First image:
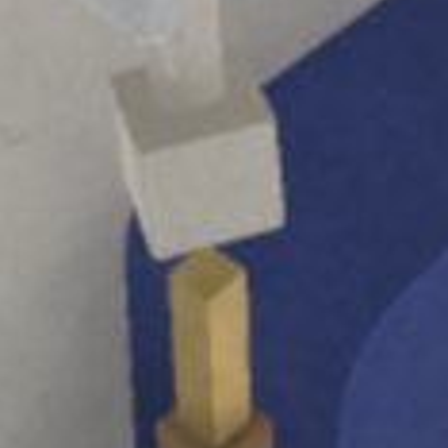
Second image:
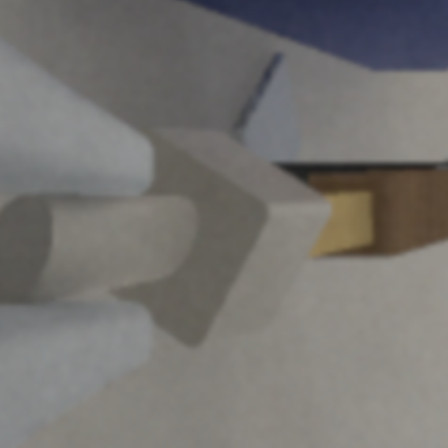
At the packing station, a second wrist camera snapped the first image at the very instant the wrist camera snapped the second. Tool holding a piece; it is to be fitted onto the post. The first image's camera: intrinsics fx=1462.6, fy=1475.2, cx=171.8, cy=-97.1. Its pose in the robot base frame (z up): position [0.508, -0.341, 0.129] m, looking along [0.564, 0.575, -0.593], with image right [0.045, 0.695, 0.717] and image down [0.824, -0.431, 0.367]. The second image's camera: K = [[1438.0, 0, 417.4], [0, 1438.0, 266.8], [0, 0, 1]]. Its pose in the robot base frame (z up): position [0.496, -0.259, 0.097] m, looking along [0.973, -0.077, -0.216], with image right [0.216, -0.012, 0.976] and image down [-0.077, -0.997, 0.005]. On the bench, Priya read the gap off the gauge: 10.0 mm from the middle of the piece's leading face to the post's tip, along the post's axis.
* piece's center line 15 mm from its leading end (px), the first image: (186, 82)
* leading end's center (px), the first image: (203, 201)

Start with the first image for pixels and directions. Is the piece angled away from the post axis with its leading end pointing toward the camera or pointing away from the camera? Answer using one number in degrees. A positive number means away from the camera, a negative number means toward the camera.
-5

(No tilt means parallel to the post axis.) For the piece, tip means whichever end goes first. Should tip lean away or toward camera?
away
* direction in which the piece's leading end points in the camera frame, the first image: [0.12, 0.86, 0.49]
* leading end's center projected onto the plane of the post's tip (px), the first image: (206, 268)
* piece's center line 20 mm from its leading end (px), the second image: (126, 242)

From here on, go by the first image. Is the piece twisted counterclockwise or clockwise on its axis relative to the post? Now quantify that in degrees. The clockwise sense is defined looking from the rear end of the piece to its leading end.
31° clockwise

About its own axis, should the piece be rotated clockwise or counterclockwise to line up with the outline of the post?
counterclockwise
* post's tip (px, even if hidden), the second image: (279, 228)

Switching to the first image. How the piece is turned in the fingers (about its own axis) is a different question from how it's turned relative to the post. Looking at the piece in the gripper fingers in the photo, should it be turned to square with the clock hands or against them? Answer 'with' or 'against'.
against

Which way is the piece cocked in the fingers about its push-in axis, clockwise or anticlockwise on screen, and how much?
clockwise, 31°

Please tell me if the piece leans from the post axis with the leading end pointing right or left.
right
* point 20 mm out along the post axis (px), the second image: (204, 240)
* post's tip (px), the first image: (207, 272)
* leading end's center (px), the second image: (240, 230)
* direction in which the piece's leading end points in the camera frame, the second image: [0.32, -0.07, 0.95]
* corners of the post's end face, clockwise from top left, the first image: (169, 273), (205, 242), (245, 270), (208, 302)
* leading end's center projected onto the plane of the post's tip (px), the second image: (275, 225)
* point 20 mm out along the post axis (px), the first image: (200, 132)
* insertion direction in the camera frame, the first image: [0.04, 0.82, 0.56]
